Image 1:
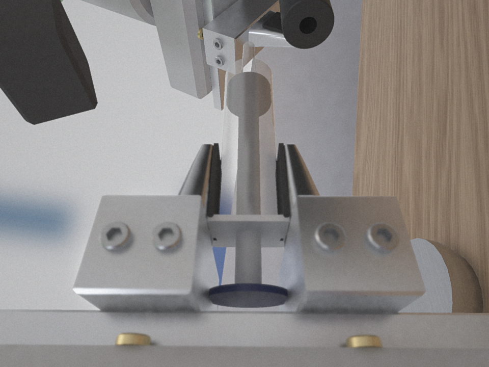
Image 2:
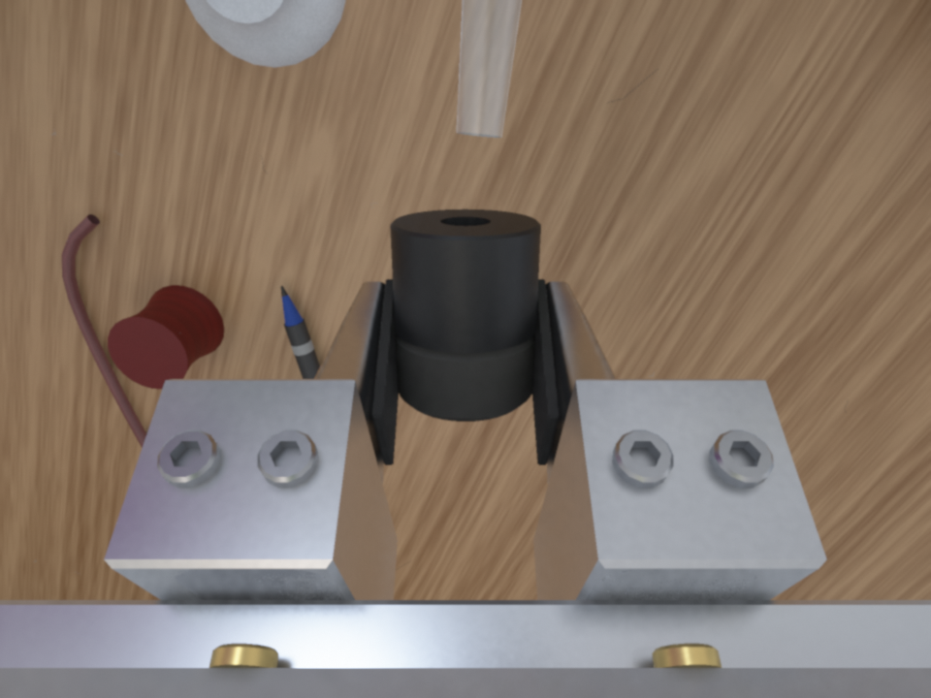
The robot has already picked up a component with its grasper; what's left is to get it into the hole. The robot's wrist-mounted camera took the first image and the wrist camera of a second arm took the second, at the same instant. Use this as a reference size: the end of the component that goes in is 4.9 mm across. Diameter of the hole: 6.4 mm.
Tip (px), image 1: [248, 46]
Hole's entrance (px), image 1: [308, 25]
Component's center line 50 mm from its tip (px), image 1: [248, 165]
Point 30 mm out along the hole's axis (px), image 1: [318, 76]
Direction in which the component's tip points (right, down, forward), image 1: [0.01, -0.87, 0.50]
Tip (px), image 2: [479, 134]
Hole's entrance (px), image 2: [465, 221]
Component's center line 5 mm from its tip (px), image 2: [485, 70]
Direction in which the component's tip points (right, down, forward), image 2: [-0.09, 0.91, 0.40]
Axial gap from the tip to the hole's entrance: 11.3 mm
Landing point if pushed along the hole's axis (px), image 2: [477, 264]
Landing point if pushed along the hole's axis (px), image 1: [249, 28]

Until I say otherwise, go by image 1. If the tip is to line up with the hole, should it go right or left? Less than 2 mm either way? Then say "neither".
Right

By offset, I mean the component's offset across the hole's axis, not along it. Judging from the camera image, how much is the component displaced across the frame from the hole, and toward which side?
21.5 mm toward the left

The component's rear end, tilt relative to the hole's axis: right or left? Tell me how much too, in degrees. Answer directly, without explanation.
Left, 1°

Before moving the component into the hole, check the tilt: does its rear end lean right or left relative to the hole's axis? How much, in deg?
Left, 1°

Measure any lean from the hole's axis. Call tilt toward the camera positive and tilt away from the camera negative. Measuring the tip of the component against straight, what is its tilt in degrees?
+5°

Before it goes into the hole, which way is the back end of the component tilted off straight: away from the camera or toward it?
The back end is tilted 5° away from the camera.
